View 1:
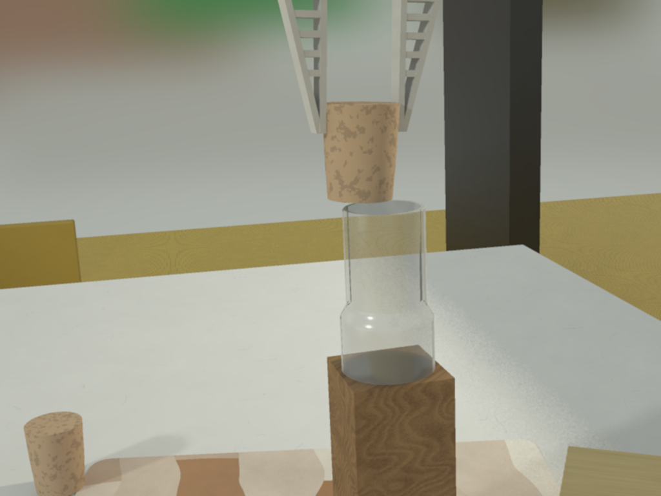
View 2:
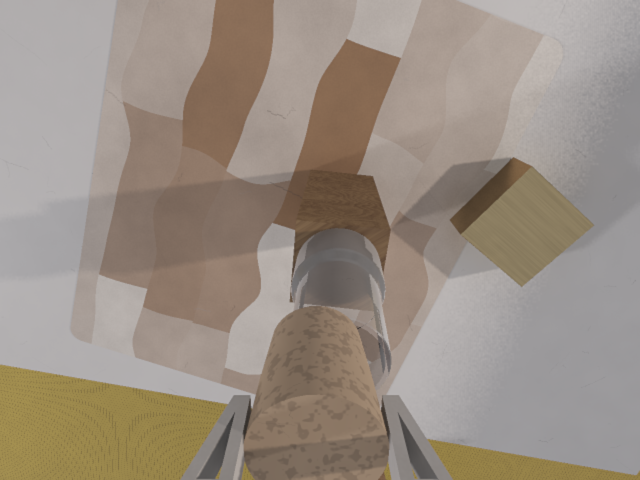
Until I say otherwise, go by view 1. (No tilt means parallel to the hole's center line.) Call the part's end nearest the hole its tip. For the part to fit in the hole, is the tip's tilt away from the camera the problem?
No
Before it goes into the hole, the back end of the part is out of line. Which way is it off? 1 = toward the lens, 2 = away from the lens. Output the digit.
2
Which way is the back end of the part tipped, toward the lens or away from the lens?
Away from the lens
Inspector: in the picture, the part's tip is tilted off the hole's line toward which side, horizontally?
Left
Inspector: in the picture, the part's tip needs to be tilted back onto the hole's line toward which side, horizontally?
Right
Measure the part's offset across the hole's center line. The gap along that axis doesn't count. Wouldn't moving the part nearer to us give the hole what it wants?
Yes
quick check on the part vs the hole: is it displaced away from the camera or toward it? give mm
away from the camera, 5.4 mm
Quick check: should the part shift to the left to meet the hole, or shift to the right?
It should shift to the right.
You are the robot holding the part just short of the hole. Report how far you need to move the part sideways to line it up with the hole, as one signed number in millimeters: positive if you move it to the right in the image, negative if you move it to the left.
+9.2 mm
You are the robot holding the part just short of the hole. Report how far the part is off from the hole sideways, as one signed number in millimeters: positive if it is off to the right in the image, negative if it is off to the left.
-9.2 mm
